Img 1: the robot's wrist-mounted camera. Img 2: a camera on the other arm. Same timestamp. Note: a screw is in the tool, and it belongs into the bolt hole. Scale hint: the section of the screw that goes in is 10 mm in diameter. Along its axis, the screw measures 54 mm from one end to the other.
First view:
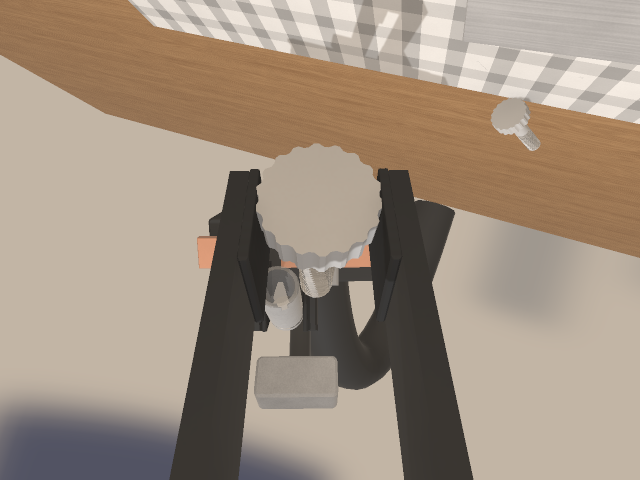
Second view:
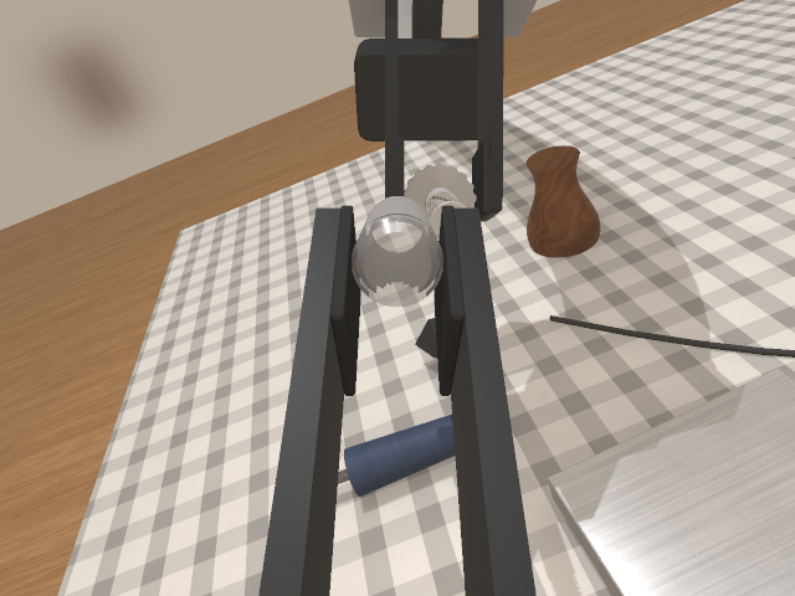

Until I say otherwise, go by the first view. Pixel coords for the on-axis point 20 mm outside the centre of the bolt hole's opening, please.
(270, 264)
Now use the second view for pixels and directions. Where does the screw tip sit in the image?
(450, 222)
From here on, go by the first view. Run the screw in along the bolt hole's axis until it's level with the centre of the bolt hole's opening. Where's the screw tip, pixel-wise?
(316, 287)
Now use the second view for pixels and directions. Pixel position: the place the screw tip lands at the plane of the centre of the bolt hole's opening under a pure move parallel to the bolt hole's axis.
(453, 225)
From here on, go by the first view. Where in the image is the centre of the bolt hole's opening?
(277, 286)
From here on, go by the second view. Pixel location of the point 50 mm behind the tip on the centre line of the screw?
(438, 201)
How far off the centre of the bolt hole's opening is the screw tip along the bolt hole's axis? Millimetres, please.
5.2 mm
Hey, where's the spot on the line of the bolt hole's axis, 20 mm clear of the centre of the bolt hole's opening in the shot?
(397, 216)
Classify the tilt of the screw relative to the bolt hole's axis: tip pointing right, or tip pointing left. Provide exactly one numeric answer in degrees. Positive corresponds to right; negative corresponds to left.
-1
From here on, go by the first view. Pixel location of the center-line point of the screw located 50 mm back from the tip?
(319, 206)
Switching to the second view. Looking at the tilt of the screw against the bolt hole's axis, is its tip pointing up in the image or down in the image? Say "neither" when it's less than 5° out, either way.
neither
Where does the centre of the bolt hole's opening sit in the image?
(397, 227)
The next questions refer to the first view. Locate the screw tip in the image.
(316, 282)
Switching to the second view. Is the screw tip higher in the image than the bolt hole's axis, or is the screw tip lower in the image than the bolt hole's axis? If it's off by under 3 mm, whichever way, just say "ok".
ok
